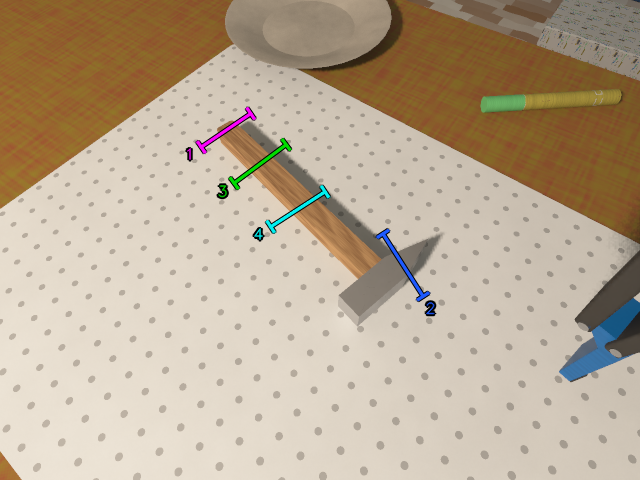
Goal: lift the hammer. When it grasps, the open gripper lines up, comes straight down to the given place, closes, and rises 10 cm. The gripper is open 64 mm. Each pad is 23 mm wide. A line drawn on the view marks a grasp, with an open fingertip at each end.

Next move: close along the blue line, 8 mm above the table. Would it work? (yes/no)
yes
